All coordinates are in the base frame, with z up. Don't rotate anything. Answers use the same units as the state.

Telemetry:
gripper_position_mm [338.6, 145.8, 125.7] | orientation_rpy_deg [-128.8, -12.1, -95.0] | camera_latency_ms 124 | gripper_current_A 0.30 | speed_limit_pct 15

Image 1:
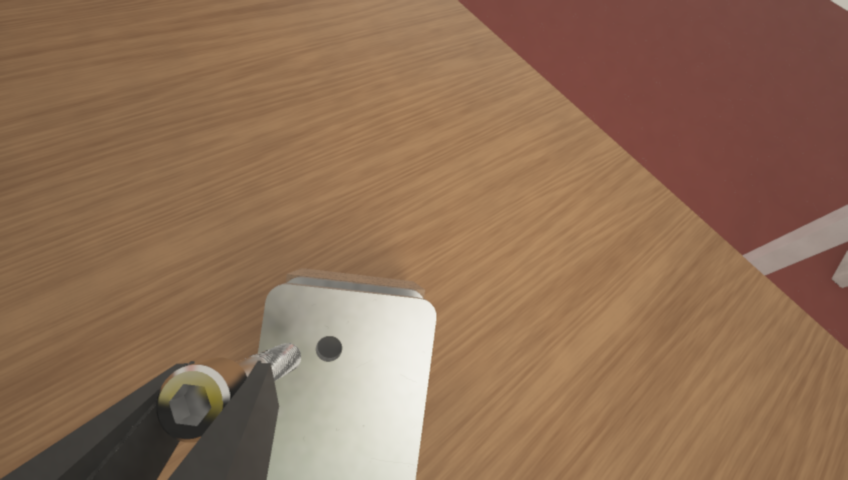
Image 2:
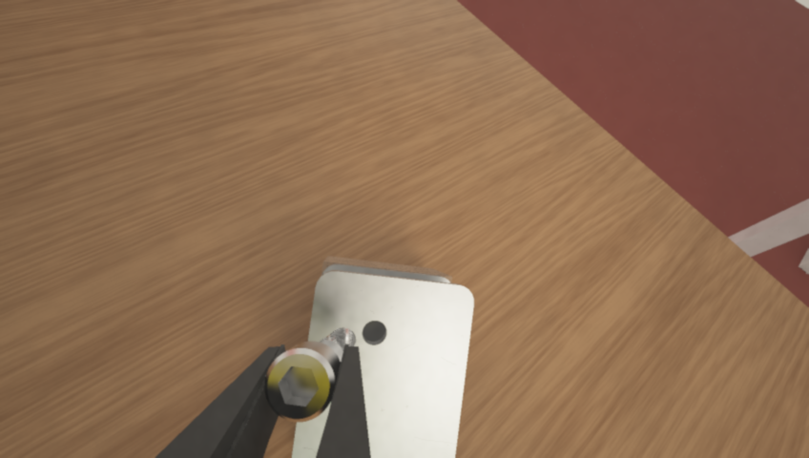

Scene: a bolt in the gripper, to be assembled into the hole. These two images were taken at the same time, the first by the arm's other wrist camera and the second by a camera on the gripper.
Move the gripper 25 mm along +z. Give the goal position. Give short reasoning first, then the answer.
Now at [338.6, 145.8, 125.7]
Move by [0.0, 0.0, 25.0]
x: 338.6 + 0.0 = 338.6
y: 145.8 + 0.0 = 145.8
z: 125.7 + 25.0 = 150.7
Answer: [338.6, 145.8, 150.7]
